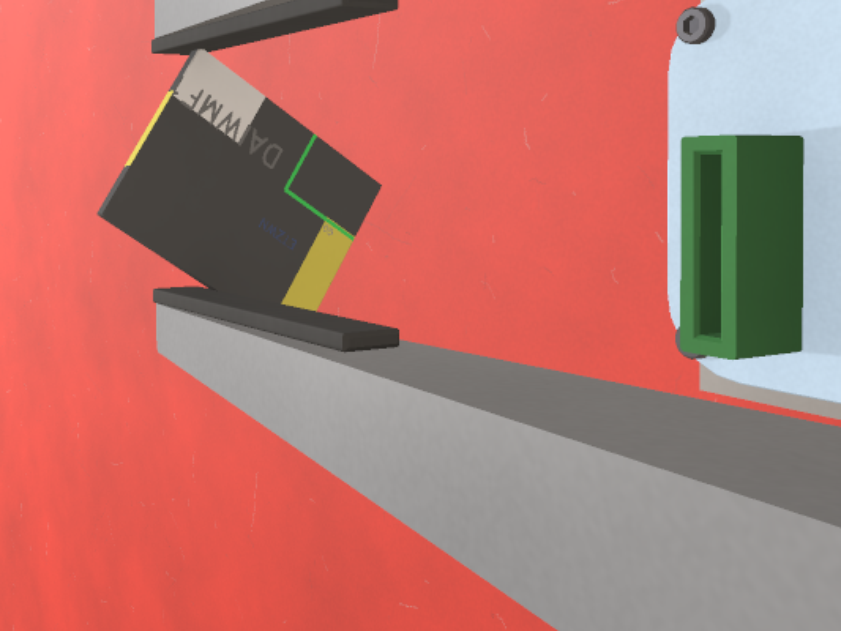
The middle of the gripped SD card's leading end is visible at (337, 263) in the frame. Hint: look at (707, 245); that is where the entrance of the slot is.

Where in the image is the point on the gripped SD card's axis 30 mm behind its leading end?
(161, 138)

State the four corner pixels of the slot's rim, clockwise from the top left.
(697, 154), (718, 154), (718, 338), (696, 335)

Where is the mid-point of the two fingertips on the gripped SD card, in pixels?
(173, 171)

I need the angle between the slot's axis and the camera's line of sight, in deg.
37°

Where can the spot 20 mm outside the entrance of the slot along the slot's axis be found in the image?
(601, 251)

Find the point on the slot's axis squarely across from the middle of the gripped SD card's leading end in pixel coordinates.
(414, 261)

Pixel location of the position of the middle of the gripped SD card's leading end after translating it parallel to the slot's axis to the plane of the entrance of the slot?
(614, 249)

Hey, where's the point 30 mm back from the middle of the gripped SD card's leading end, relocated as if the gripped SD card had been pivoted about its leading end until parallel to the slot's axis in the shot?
(127, 274)

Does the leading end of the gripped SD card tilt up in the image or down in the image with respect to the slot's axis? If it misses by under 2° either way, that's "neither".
down

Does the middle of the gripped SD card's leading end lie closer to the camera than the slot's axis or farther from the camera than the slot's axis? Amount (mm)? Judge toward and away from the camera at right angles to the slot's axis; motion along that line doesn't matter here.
farther, 16 mm

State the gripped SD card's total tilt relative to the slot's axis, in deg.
33°
